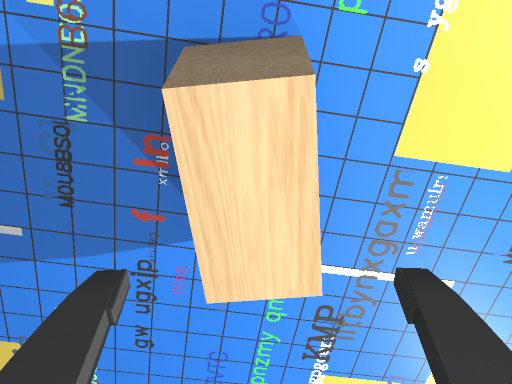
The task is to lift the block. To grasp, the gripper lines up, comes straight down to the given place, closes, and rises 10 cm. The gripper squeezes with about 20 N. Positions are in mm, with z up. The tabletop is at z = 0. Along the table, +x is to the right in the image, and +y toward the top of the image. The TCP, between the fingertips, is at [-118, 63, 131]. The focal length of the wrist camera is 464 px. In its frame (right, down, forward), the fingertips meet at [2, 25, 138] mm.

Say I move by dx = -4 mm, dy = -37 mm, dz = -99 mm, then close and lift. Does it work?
Yes.
